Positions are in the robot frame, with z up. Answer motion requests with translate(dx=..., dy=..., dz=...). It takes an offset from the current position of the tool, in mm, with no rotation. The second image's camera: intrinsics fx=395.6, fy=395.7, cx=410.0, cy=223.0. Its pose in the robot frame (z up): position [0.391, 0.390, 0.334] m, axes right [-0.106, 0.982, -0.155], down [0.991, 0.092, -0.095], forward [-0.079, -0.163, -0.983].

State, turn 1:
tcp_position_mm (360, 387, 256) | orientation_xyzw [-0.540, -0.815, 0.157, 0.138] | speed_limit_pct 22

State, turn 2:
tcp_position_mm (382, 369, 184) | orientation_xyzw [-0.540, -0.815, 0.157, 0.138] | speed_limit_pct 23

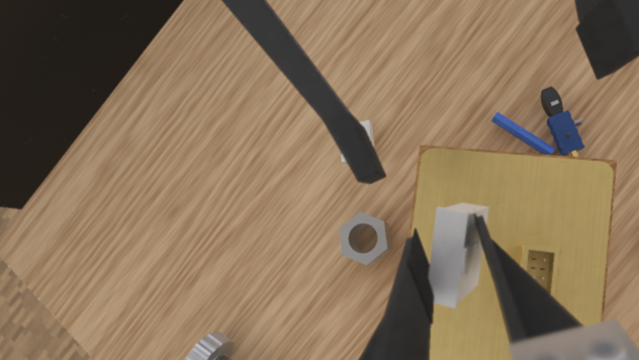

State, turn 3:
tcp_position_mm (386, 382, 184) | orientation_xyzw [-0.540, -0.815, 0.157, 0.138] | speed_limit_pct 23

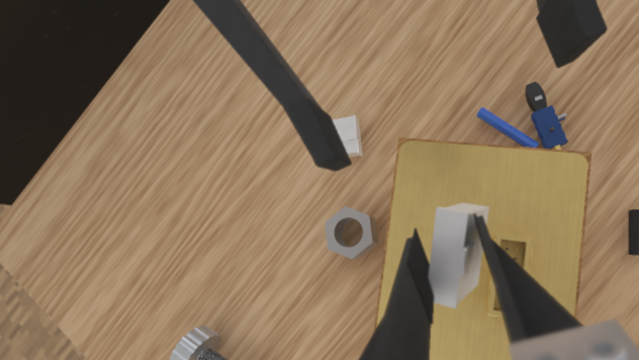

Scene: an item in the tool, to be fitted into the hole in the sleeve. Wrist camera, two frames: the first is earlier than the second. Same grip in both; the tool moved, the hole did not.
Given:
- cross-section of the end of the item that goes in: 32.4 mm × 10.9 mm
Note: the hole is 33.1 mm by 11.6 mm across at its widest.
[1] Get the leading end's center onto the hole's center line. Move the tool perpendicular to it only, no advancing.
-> translate(dx=12, dy=19, dz=0)
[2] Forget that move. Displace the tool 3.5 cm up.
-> translate(dx=0, dy=0, dz=35)
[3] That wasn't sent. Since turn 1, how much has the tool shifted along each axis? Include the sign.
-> (26, -5, -72)
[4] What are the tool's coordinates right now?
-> (386, 382, 184)
